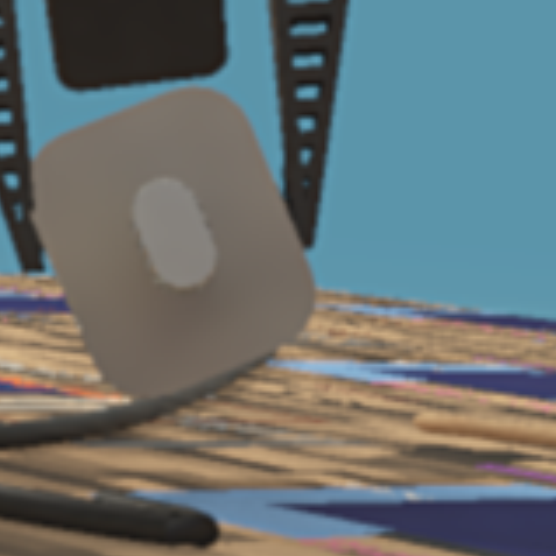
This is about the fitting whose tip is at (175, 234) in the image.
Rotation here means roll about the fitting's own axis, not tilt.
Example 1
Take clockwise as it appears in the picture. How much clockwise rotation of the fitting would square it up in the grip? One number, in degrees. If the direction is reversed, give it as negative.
17

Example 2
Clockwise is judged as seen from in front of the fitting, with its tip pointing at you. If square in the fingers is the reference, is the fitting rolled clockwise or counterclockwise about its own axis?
counterclockwise

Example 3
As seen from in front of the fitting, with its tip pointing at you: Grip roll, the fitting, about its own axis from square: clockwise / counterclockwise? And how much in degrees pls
17° counterclockwise
